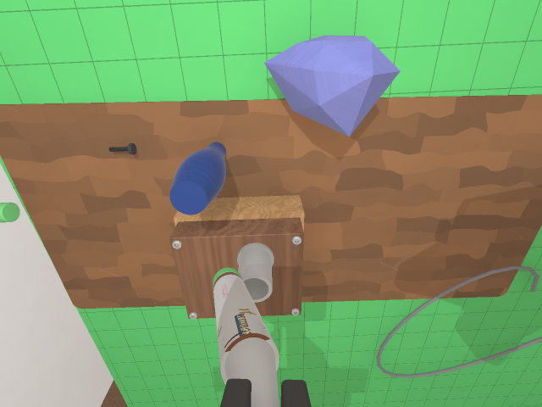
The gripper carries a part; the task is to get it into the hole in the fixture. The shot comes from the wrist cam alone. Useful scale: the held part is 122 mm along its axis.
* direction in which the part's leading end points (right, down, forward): [-0.25, 0.03, 0.97]
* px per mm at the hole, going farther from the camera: 1.1
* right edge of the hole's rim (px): (268, 290)
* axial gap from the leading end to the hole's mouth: 4.3 mm
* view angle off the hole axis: 46°
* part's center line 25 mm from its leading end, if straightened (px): (221, 314)
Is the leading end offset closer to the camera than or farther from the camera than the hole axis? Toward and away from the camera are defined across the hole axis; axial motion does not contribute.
closer
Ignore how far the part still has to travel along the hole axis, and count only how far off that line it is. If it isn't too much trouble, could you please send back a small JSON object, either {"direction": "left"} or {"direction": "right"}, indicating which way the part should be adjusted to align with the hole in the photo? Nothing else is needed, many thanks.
{"direction": "right"}
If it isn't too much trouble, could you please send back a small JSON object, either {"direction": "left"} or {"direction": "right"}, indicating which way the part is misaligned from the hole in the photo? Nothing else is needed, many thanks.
{"direction": "left"}
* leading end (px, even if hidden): (227, 281)
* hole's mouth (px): (254, 289)
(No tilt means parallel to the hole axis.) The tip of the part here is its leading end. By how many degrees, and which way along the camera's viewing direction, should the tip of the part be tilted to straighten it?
29° toward the camera
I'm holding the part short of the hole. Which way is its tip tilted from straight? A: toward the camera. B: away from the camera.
B
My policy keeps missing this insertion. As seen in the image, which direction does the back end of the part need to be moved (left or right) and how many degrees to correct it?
Left, 9 degrees
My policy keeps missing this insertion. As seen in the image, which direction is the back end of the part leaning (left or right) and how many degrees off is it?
Right, 9 degrees
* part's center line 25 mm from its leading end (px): (230, 294)
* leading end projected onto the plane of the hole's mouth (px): (228, 276)
